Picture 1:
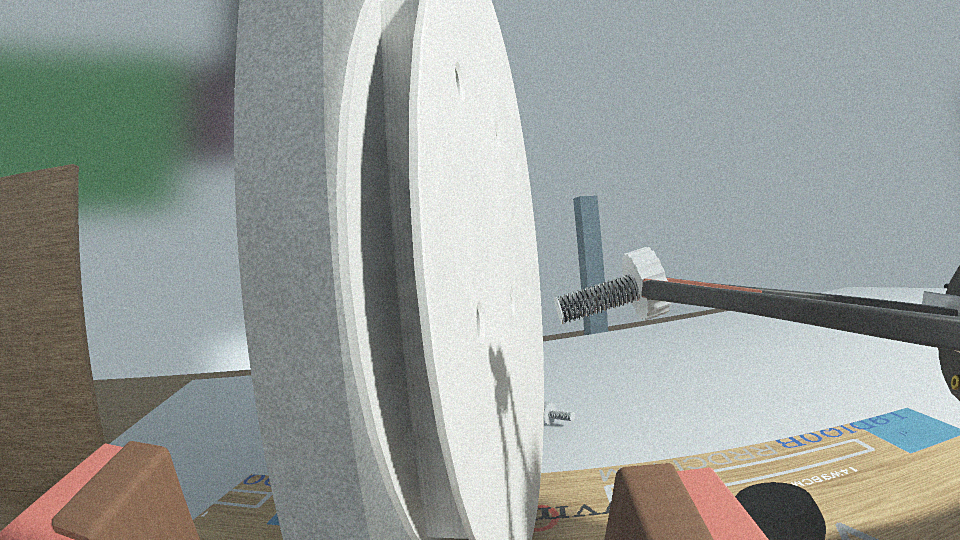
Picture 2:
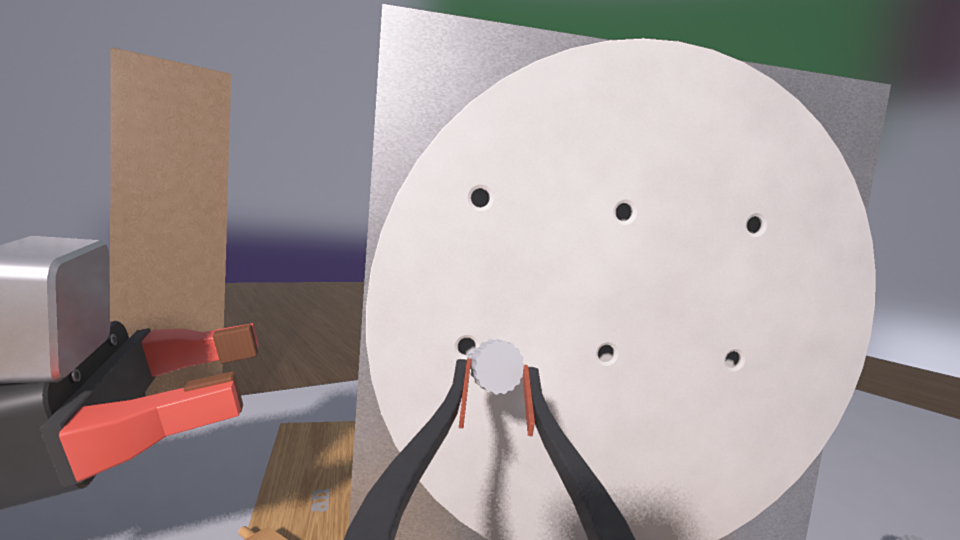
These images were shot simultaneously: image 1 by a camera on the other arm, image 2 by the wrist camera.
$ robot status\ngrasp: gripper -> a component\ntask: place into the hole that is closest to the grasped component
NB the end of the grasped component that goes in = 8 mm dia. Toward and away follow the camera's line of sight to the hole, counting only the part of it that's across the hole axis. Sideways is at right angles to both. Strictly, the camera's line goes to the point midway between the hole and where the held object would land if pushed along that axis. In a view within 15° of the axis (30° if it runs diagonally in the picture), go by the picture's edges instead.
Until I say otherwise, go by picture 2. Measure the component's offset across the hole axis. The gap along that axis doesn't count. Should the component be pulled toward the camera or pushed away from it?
pushed

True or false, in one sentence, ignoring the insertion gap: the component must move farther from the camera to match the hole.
True, it must move farther from the camera.

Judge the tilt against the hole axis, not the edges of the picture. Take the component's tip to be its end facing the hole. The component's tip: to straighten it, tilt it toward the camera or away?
Toward, by 6°.

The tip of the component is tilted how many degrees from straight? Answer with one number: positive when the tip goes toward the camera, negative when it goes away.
-6°

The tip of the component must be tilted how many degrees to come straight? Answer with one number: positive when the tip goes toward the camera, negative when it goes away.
+6°

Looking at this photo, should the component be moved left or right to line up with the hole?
It should be moved left.

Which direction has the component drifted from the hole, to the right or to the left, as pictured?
It has drifted to the right.

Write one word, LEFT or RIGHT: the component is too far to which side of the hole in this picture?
RIGHT

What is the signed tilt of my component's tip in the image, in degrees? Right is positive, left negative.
-14°
